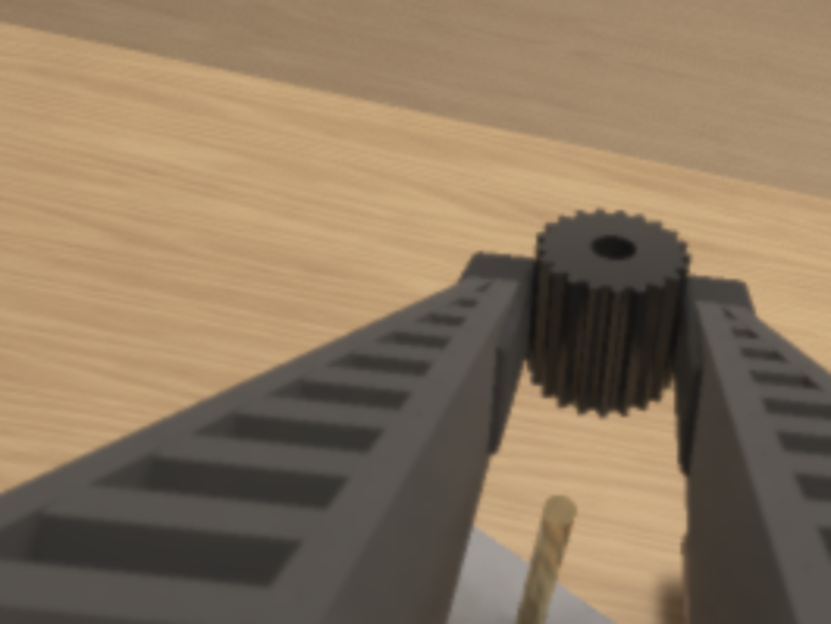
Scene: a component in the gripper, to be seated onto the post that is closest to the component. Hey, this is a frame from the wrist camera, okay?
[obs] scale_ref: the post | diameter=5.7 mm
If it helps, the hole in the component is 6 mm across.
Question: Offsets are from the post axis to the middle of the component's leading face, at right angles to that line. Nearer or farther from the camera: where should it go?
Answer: farther
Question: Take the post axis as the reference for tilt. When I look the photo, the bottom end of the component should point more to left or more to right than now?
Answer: left
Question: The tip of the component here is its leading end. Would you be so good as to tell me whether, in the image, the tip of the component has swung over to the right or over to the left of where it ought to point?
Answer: It has swung 7° over to the right.
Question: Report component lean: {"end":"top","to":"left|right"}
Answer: {"end":"top","to":"left"}
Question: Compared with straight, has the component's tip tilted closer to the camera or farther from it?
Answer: Closer to the camera.
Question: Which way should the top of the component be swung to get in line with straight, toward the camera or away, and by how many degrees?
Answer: Toward the camera, 12°
